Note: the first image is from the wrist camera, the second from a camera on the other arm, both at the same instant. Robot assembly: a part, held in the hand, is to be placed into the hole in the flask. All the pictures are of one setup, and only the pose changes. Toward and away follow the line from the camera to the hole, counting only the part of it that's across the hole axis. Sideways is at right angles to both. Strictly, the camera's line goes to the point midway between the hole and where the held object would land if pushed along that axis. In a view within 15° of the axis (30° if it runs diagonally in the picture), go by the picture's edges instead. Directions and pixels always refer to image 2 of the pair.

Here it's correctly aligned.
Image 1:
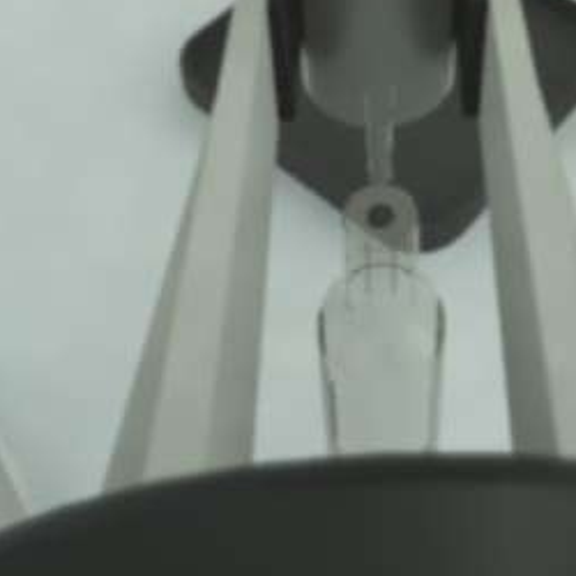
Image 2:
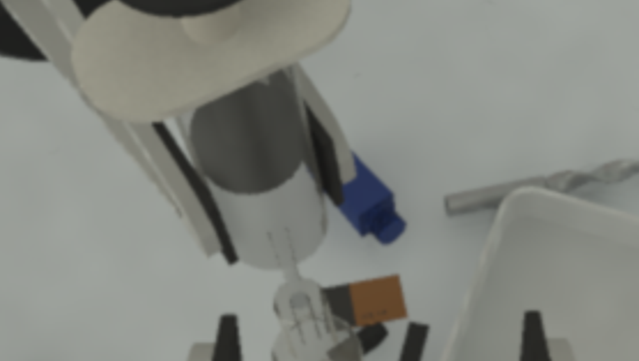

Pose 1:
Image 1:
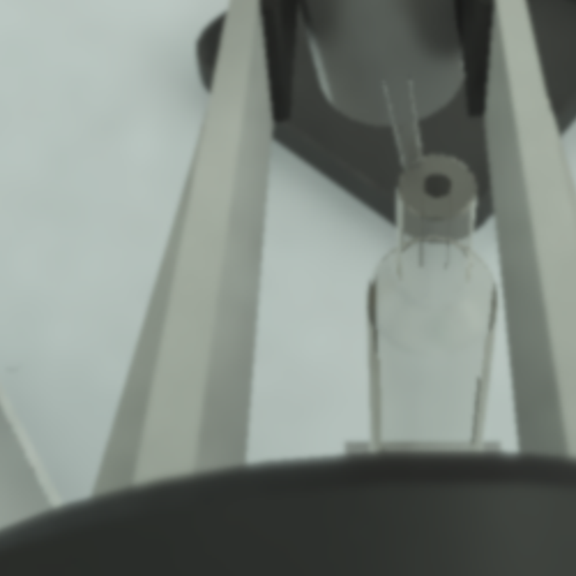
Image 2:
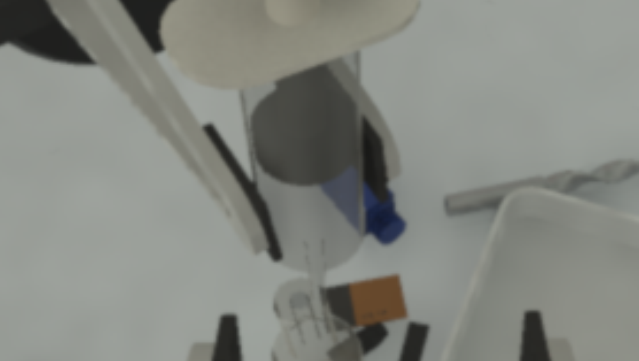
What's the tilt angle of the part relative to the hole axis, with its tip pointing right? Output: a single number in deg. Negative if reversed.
-6
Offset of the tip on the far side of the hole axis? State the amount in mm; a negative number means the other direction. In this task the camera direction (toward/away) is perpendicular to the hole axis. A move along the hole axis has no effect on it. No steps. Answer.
-1.7
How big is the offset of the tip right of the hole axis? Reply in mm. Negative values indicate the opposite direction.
4.0
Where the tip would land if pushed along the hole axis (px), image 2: [320, 301]
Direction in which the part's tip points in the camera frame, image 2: [-0.05, 0.54, 0.84]

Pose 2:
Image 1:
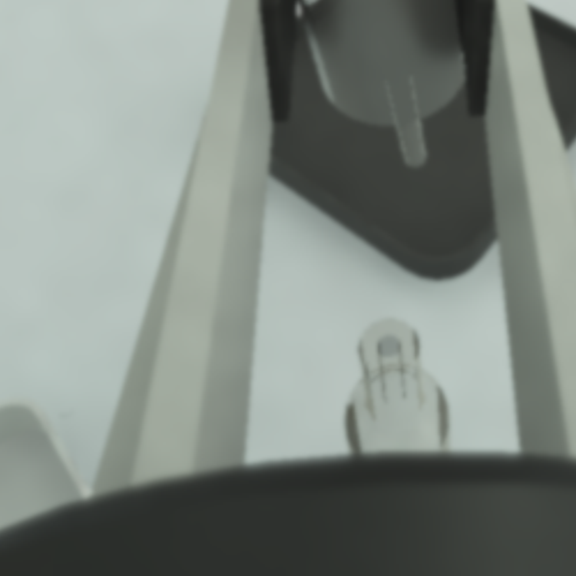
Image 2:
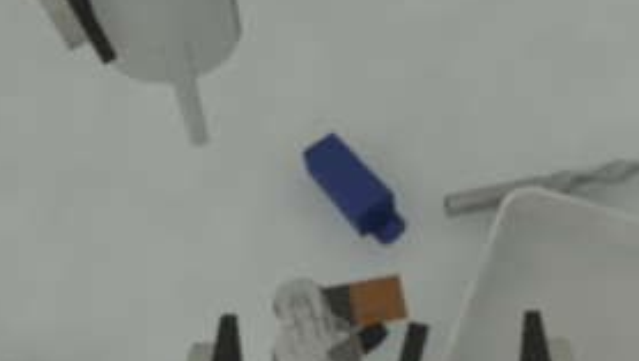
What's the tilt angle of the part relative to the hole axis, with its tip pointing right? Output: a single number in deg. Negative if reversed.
-4
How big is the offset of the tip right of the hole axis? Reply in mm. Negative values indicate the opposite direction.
-7.2
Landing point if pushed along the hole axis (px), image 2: [264, 306]
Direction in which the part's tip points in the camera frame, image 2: [-0.03, 0.51, 0.86]
